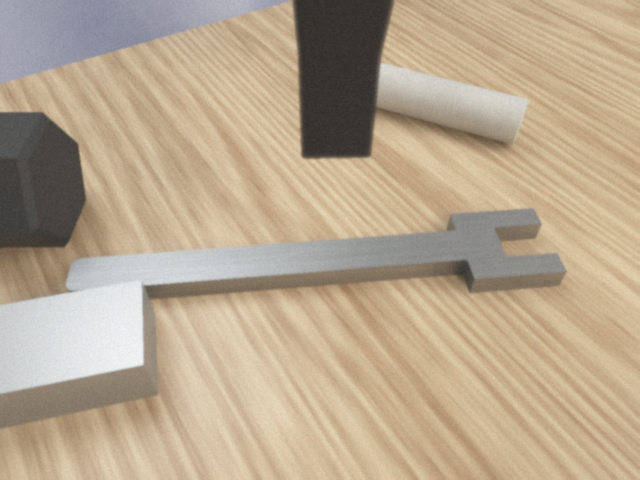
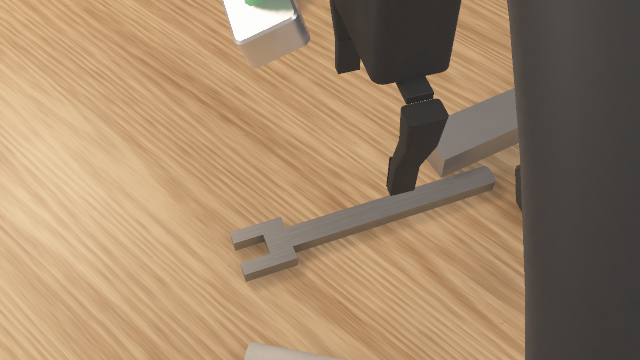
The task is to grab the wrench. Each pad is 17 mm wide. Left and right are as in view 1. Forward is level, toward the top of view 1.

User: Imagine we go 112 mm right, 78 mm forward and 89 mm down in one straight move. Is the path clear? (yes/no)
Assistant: yes
